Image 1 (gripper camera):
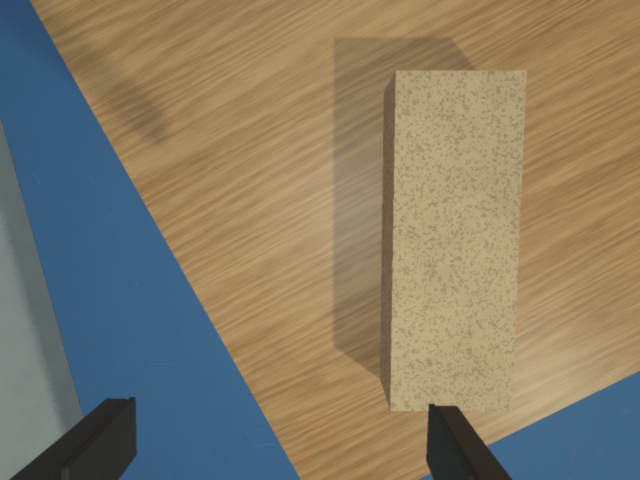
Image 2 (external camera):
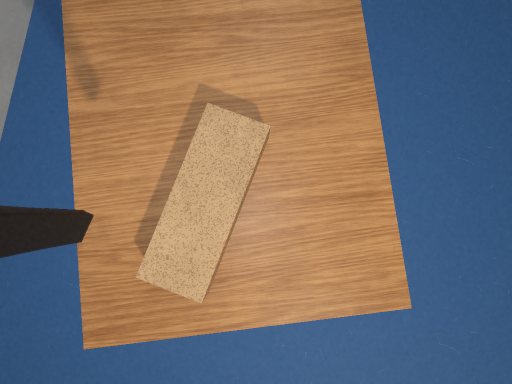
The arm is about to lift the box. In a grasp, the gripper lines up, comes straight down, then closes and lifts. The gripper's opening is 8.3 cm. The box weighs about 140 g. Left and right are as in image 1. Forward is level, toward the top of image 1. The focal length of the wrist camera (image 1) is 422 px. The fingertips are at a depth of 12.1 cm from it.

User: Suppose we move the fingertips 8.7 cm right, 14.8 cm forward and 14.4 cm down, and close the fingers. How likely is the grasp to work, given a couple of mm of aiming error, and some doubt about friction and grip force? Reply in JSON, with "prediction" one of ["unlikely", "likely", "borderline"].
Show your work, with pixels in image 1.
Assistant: Open fingertips: [378, 59] and [518, 62]
Their height above the table: 1.5 cm
Way in: clear.
Between the pads: nothing. They close 0.5 cm to the side of it.
Answer: {"prediction": "unlikely"}

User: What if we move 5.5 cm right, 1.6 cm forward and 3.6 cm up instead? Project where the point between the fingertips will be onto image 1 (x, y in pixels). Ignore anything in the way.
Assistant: [543, 450]

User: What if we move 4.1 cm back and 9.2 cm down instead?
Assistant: [299, 408]

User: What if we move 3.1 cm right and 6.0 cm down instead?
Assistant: [367, 353]

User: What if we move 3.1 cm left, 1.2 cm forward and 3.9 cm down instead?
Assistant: [209, 341]
